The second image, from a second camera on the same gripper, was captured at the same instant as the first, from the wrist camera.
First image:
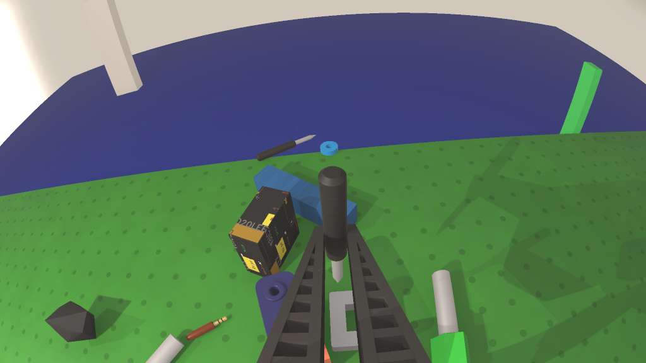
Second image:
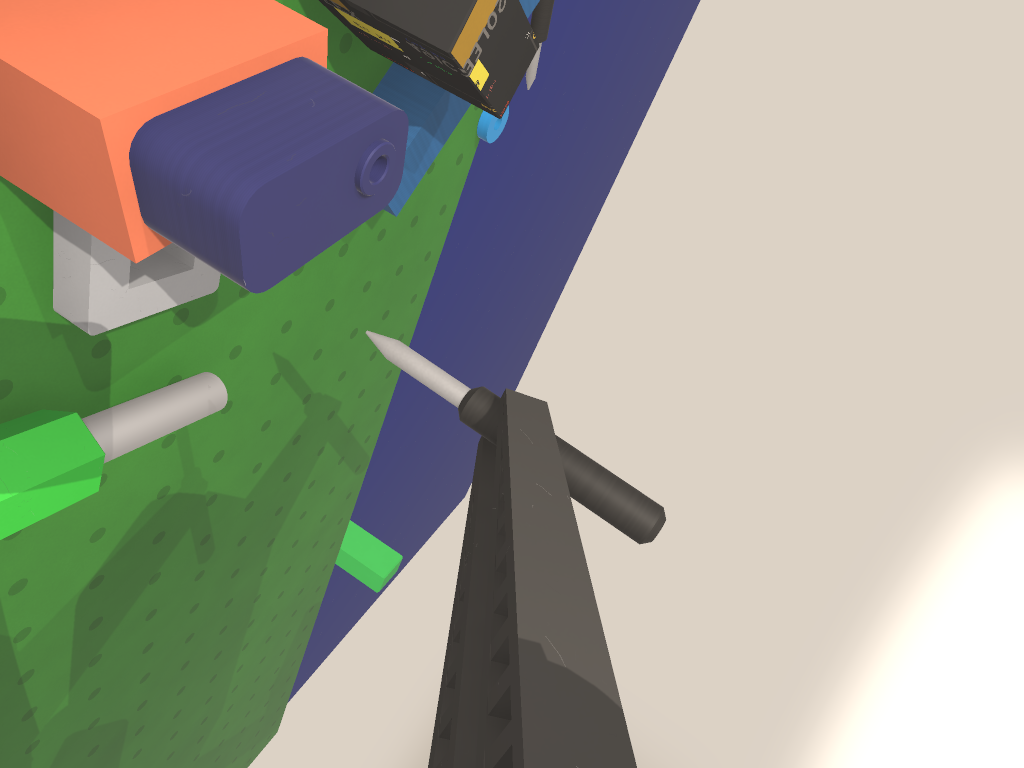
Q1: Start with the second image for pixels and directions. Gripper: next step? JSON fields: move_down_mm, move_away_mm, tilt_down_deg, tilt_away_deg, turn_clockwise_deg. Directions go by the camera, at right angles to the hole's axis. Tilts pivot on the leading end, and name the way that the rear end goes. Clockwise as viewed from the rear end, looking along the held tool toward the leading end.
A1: {"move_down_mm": -36.3, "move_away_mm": -19.2, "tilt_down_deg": -2, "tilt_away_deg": 1, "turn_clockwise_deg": 0}
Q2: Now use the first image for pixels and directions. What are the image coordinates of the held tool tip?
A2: (338, 282)
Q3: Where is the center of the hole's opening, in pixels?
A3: (274, 290)
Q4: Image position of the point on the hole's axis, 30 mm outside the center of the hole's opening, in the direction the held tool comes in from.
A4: (262, 266)
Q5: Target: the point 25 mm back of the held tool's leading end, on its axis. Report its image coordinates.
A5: (337, 261)
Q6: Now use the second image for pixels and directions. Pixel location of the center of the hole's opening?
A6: (379, 170)
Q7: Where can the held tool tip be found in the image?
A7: (366, 332)
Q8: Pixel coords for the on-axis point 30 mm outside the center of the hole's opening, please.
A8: (485, 230)
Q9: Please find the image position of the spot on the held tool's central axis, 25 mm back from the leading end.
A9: (442, 383)
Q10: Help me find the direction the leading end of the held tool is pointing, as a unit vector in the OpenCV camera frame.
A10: [-0.82, -0.54, 0.18]
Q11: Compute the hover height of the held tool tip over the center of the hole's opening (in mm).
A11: 10 mm
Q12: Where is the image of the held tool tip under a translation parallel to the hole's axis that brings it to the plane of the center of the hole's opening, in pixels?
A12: (337, 313)
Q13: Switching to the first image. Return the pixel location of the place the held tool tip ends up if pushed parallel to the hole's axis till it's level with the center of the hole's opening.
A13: (338, 289)
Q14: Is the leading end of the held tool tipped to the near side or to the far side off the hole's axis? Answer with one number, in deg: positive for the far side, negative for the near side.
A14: 2
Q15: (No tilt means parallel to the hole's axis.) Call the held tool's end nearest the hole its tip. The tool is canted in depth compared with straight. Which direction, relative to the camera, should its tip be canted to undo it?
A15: Toward the camera
